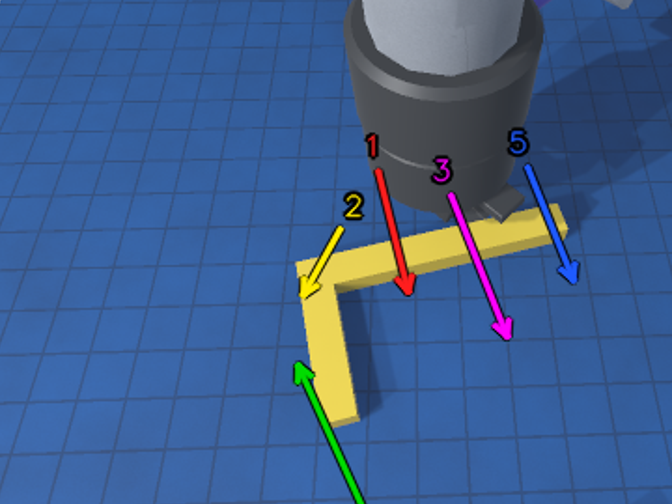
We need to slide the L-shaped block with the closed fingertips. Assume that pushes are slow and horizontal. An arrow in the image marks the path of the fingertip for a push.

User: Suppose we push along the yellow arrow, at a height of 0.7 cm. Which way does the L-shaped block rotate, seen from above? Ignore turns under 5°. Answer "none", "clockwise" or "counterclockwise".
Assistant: counterclockwise
